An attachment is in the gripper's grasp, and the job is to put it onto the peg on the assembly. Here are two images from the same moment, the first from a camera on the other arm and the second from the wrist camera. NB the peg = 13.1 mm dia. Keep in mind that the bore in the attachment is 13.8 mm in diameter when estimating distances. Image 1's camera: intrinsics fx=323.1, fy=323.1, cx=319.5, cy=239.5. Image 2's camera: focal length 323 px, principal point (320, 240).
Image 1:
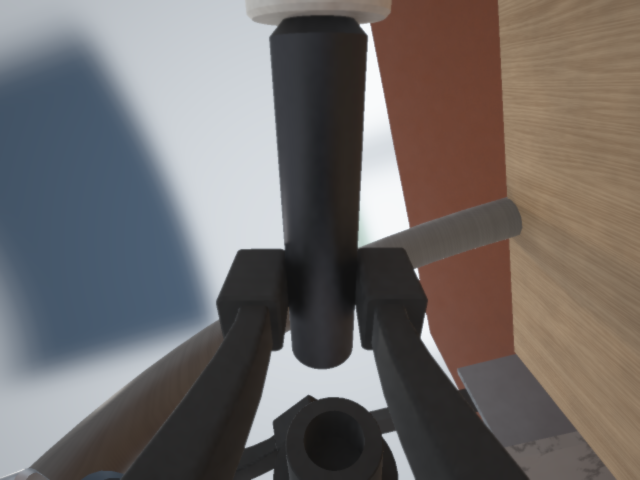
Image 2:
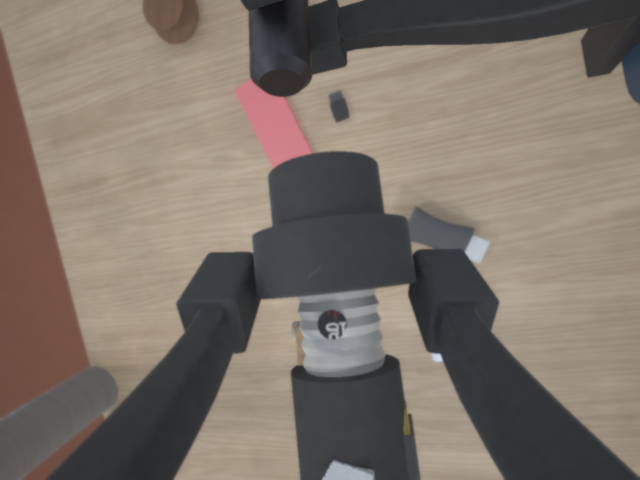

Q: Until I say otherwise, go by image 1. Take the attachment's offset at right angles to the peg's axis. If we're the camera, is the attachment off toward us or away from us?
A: toward us
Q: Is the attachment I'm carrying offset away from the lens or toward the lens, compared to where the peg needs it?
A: It's offset toward the lens.
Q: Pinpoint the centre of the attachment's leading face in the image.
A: (333, 438)
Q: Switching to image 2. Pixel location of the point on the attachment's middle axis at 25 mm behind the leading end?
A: (337, 298)
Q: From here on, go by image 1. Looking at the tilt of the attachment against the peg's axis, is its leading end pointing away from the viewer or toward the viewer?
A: away
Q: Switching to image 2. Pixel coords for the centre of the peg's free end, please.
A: (281, 84)
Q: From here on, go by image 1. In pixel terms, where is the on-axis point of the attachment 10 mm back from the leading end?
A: (334, 464)
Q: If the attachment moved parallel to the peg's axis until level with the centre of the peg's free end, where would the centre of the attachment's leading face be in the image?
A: (334, 378)
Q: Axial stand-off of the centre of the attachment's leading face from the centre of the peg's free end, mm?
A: 19.9 mm
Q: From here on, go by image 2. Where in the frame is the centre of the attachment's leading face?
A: (322, 173)
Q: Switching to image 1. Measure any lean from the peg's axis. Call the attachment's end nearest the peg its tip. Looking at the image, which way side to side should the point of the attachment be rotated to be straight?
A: Right
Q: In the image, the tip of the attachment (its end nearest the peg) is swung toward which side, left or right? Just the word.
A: left
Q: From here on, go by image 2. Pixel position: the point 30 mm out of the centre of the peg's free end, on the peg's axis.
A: (287, 224)
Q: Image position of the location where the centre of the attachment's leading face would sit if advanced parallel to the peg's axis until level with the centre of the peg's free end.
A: (317, 82)
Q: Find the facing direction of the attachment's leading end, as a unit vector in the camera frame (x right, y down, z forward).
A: [-0.11, -0.99, 0.13]
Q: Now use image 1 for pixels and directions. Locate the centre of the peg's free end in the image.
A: (322, 350)
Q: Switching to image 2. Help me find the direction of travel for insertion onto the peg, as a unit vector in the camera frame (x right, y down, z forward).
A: [-0.05, -0.99, 0.14]
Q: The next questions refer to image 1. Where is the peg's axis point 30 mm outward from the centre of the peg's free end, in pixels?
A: (323, 433)
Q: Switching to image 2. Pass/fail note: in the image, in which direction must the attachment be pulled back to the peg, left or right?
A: Left
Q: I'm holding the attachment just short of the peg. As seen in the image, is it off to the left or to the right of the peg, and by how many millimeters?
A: To the right, 7.6 mm
